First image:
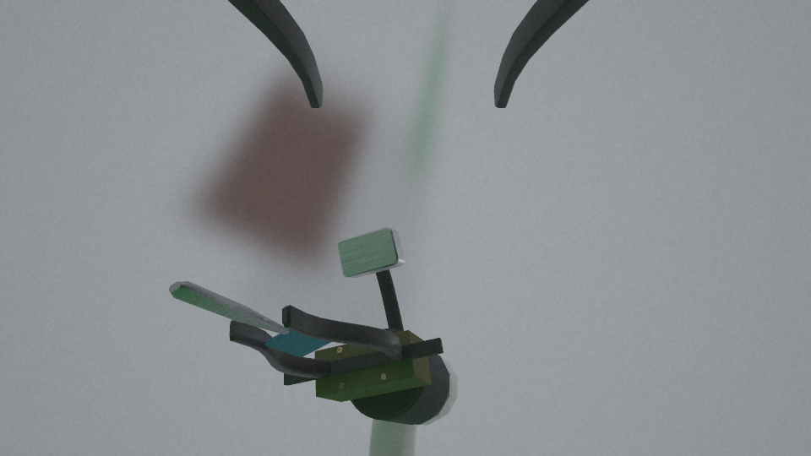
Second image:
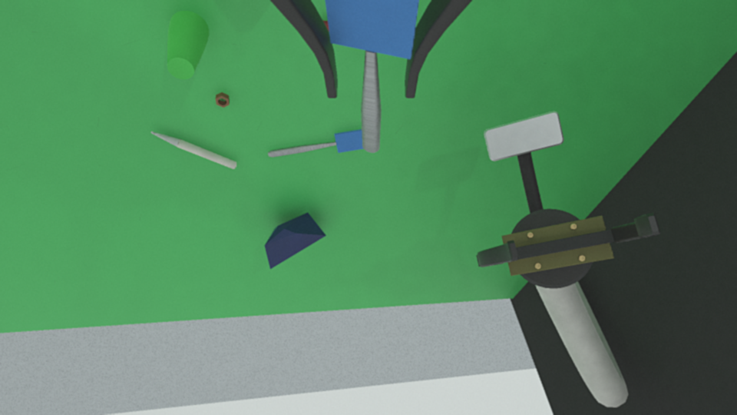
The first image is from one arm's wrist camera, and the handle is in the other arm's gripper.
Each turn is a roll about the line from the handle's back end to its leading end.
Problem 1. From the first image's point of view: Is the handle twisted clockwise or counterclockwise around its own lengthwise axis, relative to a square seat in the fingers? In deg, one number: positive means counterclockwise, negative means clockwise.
14
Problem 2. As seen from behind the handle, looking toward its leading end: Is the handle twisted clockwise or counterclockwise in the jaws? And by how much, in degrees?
Clockwise, 14°
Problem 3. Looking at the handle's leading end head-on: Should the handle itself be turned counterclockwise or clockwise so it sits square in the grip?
Clockwise
